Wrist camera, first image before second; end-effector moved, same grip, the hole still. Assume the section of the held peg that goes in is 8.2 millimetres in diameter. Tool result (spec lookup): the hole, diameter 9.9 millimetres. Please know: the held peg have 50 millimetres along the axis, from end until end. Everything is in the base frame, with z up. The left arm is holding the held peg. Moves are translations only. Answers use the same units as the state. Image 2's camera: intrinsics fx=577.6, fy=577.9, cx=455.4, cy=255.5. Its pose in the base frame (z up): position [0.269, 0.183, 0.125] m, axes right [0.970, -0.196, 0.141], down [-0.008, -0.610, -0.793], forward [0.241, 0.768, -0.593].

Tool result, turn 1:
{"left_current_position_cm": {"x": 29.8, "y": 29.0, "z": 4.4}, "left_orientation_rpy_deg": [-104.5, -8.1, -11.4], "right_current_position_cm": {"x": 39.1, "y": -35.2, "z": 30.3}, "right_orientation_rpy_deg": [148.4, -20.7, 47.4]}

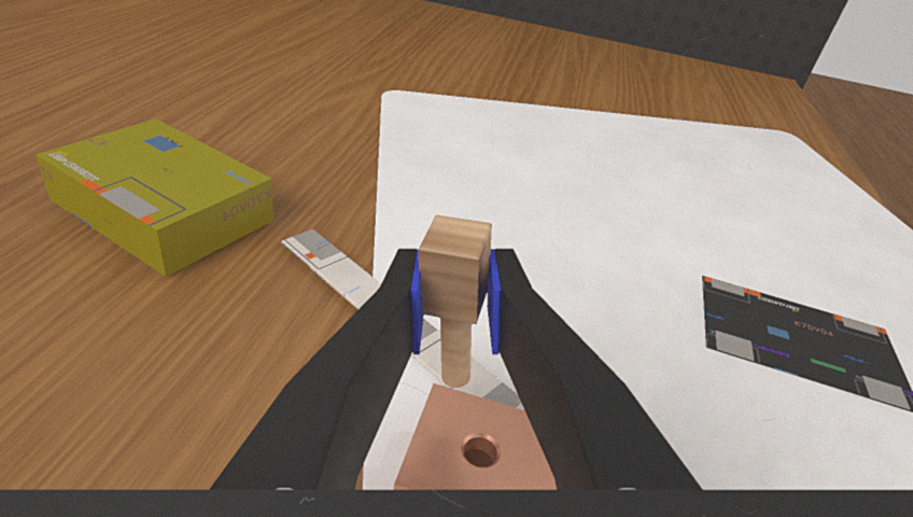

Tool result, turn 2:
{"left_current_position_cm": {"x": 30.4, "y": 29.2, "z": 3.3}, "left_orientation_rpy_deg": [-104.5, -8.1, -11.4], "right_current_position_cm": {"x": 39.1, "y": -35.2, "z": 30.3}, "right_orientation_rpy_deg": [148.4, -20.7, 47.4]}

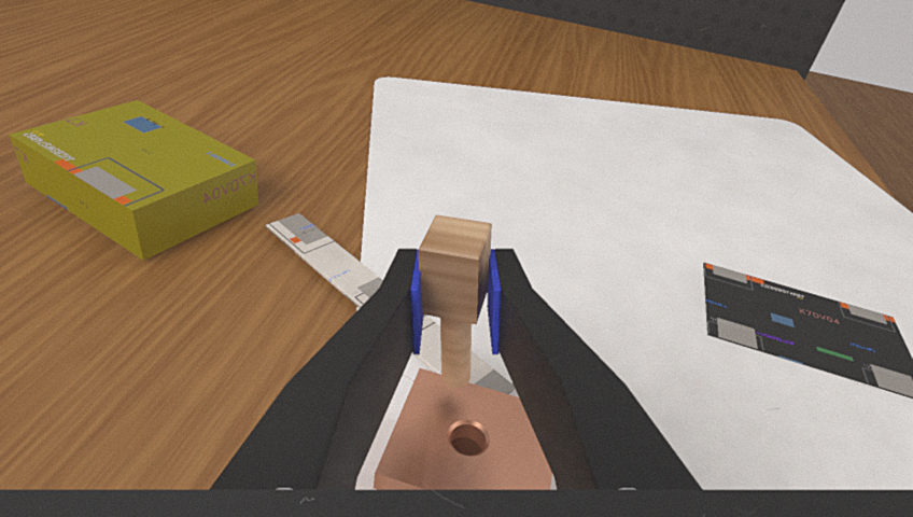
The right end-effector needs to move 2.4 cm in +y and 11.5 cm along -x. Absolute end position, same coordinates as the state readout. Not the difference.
{"x": 27.6, "y": -32.8, "z": 30.3}

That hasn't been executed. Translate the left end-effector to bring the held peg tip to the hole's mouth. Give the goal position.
{"x": 30.5, "y": 27.7, "z": 2.6}

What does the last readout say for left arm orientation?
[-104.5, -8.1, -11.4]

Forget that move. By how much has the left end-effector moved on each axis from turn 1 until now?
{"x": 0.6, "y": 0.2, "z": -1.1}
